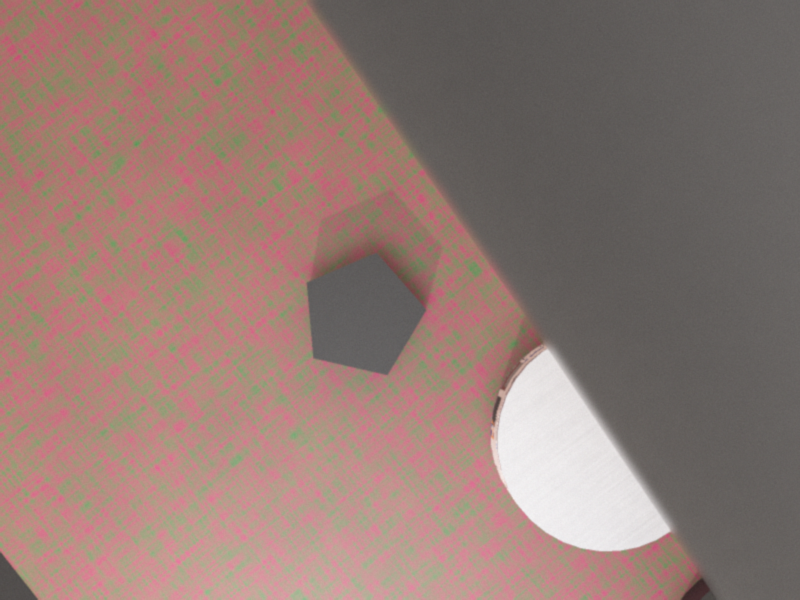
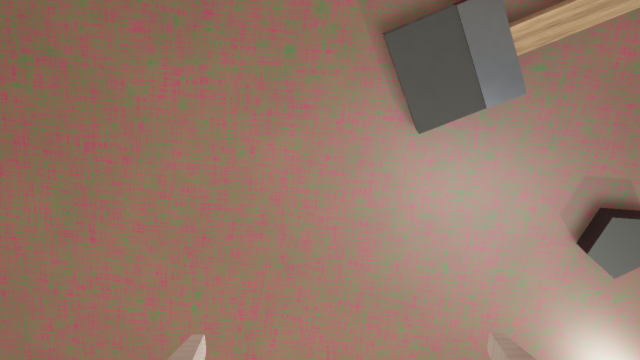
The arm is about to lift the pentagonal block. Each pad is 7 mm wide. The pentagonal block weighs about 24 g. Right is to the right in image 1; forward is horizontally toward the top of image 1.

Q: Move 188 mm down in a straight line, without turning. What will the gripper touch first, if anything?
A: Nothing
